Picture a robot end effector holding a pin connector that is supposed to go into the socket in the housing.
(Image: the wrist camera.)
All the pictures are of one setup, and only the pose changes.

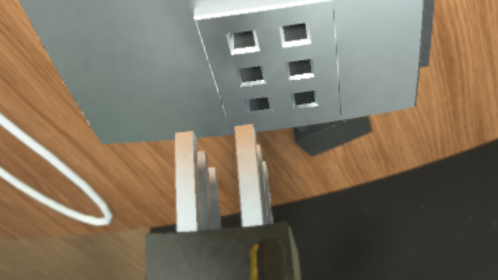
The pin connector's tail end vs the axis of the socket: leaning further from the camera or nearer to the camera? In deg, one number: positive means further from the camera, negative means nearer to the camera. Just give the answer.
13
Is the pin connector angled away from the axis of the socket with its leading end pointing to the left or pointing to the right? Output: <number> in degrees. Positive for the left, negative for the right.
3
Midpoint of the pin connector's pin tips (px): (225, 151)

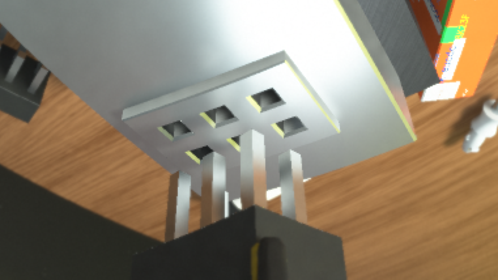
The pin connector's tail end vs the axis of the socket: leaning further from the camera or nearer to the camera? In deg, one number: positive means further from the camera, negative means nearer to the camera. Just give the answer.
0
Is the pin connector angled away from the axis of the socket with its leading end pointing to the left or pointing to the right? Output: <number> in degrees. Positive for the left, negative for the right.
0
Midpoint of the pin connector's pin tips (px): (233, 166)

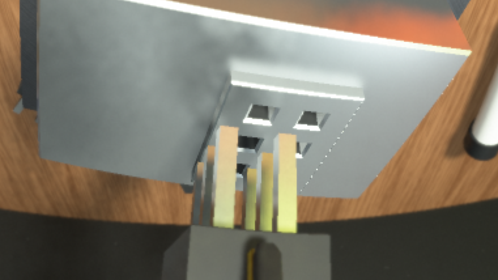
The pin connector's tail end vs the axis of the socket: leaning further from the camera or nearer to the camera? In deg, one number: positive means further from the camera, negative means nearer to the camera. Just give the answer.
13
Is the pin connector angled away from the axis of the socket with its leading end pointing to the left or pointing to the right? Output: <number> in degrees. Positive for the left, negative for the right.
-5
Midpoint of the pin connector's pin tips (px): (241, 152)

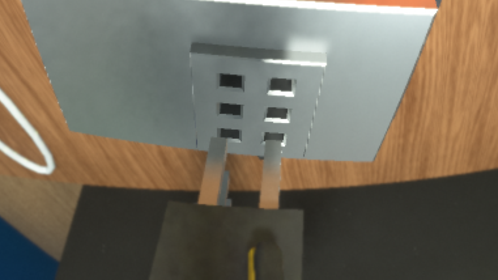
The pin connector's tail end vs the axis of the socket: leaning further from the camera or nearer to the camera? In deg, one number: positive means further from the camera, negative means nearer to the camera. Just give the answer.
-10
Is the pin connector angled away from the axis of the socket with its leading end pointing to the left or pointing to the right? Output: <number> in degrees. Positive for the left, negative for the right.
-1
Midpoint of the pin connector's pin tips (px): (247, 176)

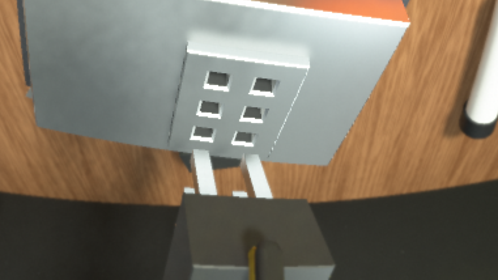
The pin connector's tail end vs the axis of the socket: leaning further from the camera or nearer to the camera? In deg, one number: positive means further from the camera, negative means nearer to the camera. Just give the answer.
-20
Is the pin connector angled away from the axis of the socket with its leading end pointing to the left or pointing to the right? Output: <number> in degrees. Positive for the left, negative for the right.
9
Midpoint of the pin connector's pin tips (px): (214, 195)
